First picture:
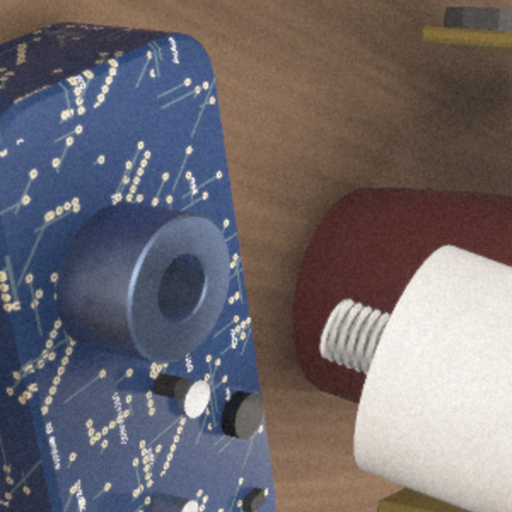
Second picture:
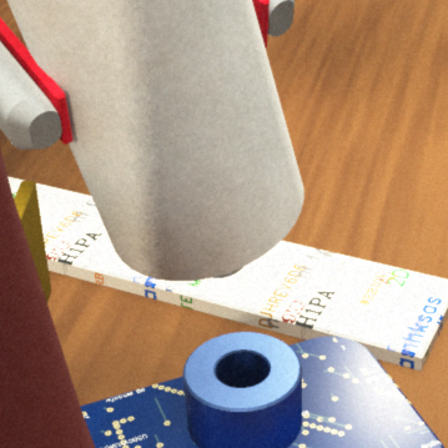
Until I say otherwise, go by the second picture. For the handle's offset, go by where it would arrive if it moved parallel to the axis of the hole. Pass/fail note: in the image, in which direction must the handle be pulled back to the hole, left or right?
Right
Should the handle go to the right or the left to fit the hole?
It should go to the right.
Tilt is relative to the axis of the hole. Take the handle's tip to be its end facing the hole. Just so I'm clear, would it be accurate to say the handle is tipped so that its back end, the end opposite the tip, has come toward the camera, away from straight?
Yes
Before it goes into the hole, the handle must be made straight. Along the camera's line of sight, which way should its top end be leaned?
Away from the camera
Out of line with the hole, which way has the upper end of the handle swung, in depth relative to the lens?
Toward the lens
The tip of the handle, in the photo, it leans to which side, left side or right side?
right
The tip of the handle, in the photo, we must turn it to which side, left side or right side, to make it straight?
left
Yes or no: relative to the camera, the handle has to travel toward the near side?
No
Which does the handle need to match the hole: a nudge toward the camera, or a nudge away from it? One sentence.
It needs a nudge away from the camera.
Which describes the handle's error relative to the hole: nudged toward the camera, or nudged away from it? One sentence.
It's nudged toward the camera.
